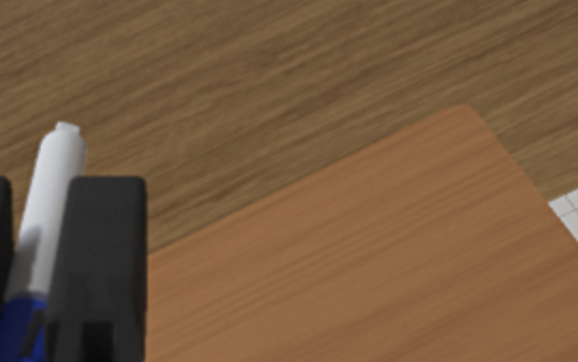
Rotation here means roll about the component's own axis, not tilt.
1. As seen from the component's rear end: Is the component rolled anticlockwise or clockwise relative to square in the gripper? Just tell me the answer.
clockwise
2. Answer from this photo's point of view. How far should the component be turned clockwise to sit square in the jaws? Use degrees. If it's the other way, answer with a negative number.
-17.6
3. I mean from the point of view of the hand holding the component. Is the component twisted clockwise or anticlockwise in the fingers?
clockwise
